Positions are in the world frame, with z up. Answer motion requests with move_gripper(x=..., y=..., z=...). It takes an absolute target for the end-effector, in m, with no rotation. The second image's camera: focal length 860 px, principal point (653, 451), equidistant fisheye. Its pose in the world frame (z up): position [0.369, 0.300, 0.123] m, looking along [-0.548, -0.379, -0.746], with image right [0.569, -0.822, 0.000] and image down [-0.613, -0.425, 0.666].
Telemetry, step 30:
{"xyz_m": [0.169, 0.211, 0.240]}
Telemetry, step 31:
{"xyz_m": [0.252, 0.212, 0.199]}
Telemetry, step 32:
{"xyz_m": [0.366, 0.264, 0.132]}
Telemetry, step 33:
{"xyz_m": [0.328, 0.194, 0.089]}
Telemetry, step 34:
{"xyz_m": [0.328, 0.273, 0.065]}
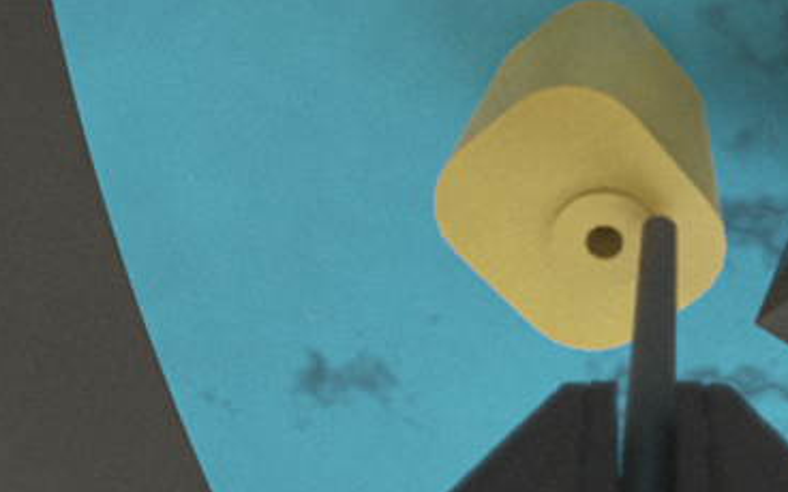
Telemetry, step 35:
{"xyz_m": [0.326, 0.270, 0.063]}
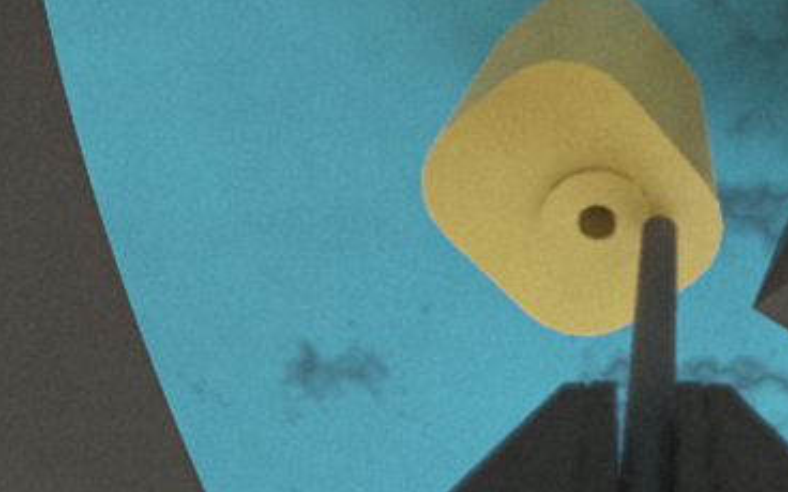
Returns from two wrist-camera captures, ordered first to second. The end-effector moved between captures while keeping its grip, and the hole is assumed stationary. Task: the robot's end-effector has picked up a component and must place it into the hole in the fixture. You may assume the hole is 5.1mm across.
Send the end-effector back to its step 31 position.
move_gripper(x=0.252, y=0.212, z=0.199)
